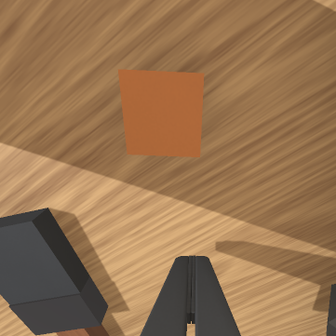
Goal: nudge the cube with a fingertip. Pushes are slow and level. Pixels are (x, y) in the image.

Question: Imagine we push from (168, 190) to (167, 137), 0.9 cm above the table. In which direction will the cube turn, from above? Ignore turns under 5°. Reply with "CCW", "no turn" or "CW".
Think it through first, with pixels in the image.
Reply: In the image, it goes mostly up.
The center of mass is at (167, 112).
The push's line passes through the center of mass.
Pushing up, through the center of mass, slides it with almost no turn.
Answer: no turn
